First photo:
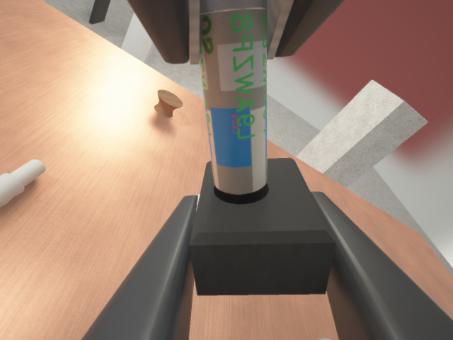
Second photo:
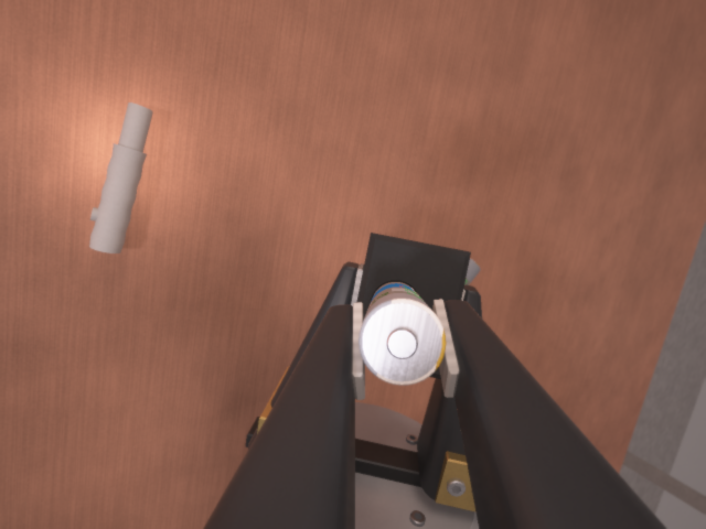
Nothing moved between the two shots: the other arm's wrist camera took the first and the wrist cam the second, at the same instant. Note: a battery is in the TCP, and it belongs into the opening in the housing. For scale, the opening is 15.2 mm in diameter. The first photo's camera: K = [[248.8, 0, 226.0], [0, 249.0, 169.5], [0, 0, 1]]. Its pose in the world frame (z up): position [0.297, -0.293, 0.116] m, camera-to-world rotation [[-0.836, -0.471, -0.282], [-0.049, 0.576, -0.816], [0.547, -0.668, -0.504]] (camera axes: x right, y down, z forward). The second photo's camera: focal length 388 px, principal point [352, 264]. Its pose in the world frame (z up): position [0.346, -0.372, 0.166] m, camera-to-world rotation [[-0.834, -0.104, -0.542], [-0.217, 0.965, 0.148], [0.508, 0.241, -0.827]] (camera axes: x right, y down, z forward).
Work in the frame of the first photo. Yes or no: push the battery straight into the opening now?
Yes. It's lined up and straight, so push it straight in.
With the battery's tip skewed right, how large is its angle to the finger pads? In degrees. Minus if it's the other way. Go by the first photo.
2
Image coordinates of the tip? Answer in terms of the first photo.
[240, 180]
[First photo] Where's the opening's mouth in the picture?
[241, 188]
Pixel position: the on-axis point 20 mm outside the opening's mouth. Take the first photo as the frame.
[239, 116]
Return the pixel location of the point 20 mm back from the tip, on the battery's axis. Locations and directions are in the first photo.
[235, 106]
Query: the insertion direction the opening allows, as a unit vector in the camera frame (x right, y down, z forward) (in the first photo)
[0.05, 0.88, 0.47]
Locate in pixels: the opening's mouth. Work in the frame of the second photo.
[395, 305]
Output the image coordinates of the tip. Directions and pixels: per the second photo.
[395, 306]
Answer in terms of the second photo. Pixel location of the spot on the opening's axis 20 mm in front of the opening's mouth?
[399, 314]
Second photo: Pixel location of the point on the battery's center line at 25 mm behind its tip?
[397, 319]
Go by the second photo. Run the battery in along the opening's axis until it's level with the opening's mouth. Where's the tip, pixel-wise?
[395, 305]
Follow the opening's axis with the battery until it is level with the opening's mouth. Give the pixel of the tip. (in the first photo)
[240, 188]
